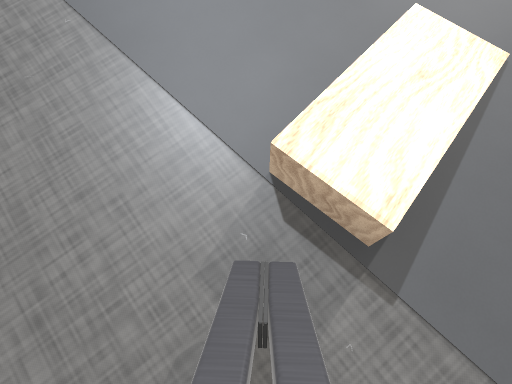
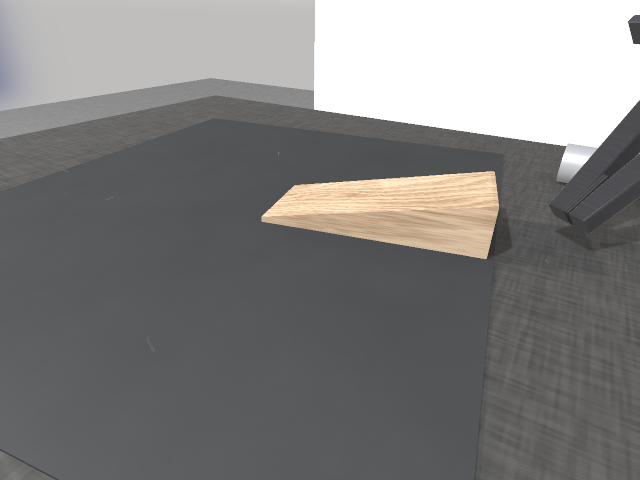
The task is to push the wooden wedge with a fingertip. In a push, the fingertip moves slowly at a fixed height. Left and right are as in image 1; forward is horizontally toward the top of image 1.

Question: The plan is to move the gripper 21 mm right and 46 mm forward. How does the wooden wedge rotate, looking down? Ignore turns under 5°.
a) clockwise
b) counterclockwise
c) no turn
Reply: a

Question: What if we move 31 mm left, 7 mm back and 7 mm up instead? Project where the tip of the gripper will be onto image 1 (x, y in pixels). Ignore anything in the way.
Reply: [168, 295]

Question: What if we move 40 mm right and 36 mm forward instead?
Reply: [370, 175]

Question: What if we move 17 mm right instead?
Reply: [314, 273]
